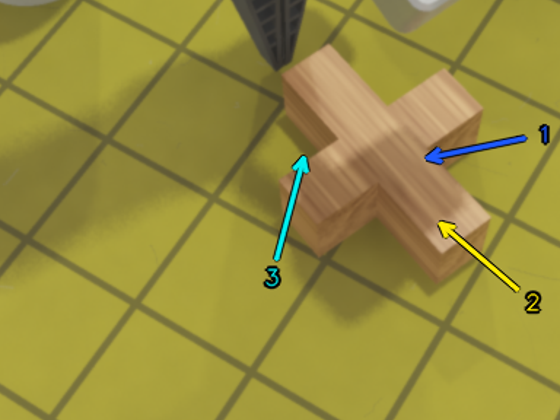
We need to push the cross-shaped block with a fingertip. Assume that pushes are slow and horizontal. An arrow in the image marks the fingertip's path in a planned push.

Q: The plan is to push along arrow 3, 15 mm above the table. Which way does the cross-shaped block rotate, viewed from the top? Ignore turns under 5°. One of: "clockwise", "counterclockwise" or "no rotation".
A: clockwise
